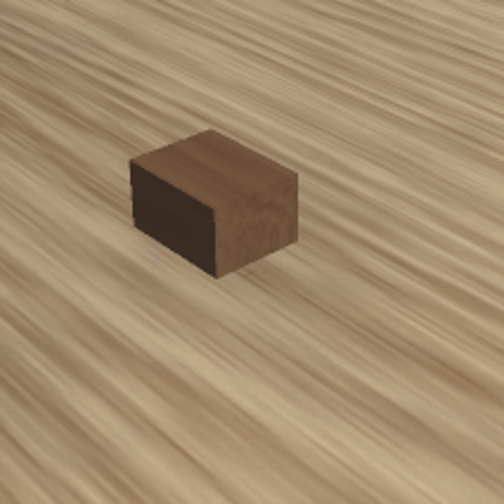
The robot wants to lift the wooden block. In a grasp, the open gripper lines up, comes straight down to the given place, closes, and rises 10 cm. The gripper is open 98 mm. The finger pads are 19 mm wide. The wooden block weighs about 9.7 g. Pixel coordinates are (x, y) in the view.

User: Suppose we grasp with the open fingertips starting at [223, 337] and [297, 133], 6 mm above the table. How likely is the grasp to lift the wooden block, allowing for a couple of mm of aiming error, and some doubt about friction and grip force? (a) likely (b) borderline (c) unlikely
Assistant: b
